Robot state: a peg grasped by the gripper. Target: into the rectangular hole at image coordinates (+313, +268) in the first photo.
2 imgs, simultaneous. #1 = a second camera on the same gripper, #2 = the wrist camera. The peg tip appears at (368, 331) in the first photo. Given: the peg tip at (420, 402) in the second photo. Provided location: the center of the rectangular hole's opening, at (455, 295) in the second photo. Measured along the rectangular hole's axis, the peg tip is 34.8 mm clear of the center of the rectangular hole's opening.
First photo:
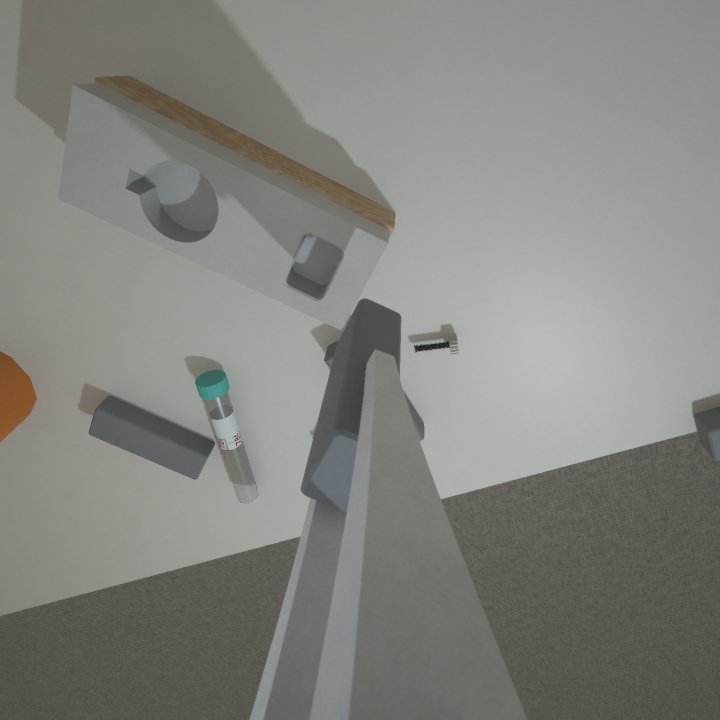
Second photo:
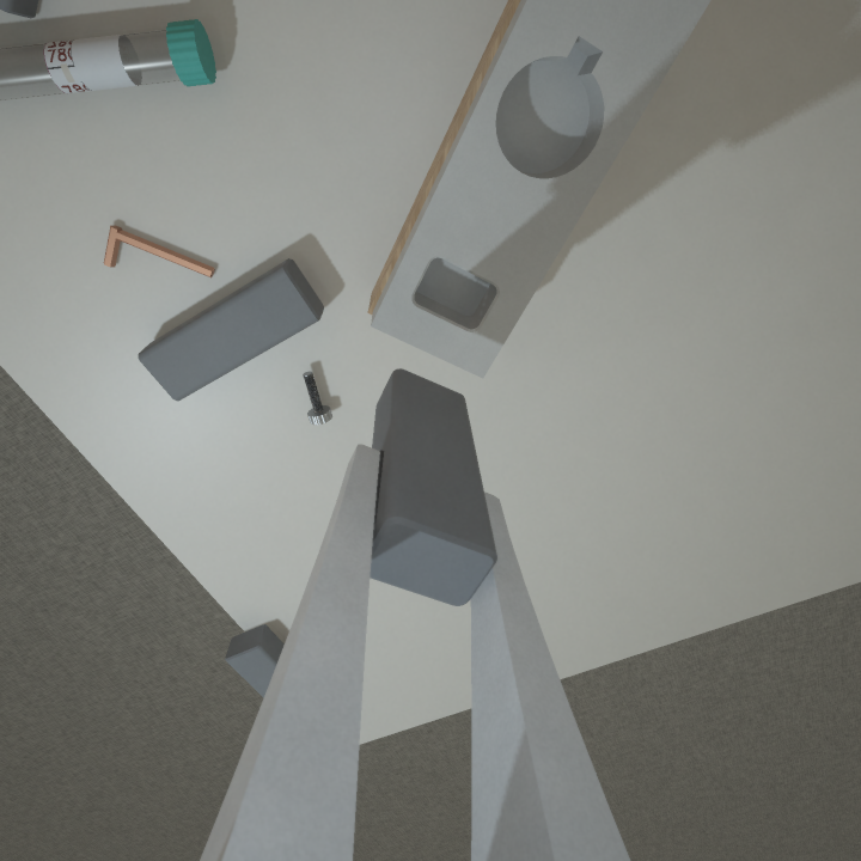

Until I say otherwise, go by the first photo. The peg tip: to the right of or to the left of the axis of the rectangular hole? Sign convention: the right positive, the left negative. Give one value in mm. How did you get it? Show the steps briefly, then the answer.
Tip at (368, 331), rectangular hole at (313, 268)
Gap along the axis ≈ 34.8 mm
Pushed straight in, it lands at (373, 297)
Its miss has a component of 65.7 px to the right
Scale that way ≈ 2.11 px/mm
Offset = 65.7 / 2.11 = 31.1 mm
=> 31.1

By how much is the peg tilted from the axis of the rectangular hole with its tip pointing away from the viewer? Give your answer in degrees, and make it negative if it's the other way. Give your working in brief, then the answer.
If it were straight, the peg would be seen about 29° from end-on
It's seen about 29° from end-on
Its back end leans 29 - 29 = 0°
=> 0

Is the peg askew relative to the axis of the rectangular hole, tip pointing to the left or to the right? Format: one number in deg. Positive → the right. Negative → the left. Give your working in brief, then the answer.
Tip at (368, 331)
50 mm back along its center line: (357, 404)
If it were straight, that would be at (357, 404)
The difference has a component of 0.0 px to the right
At about 3.02 px/mm, that's 0.0 / 3.02 = 0.0 mm
Its back end leans asin(0.0 / 50) = 0° that way
=> 0

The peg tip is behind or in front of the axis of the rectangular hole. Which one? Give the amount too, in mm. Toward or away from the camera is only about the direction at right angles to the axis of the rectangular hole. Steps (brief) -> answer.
The first photo: tip at (368, 331), rectangular hole at (313, 268)
The second photo: tip at (420, 402), rectangular hole at (455, 295)
Let g be the gap along the axis, d the offset away from the first photo's camera, and s the offset to the right in the first photo
s ≈ 31.2 mm
In the first photo it looks 13.8 mm out along the axis: 0.4 g + 0.9 d - 0.16 s = 13.8
In the second photo it looks 32.2 mm out along the axis: 0.29 g - 0.52 d + 0.8 s = 32.2
Solving: g = 34.7 mm, d = 5.4 mm
=> 5.4 mm behind
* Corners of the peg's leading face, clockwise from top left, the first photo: (363, 298), (400, 315), (373, 362), (337, 347)
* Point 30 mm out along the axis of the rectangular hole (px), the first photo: (301, 294)
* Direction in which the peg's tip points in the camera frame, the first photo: [0.10, -0.52, 0.85]
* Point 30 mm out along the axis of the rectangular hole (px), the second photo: (462, 320)
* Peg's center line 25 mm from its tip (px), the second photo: (422, 438)
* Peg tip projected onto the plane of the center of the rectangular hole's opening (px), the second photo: (418, 364)

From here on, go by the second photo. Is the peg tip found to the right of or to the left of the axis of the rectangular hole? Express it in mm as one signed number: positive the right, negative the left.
-18.1

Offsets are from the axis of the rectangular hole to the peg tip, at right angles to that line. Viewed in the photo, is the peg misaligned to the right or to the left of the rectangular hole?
Left
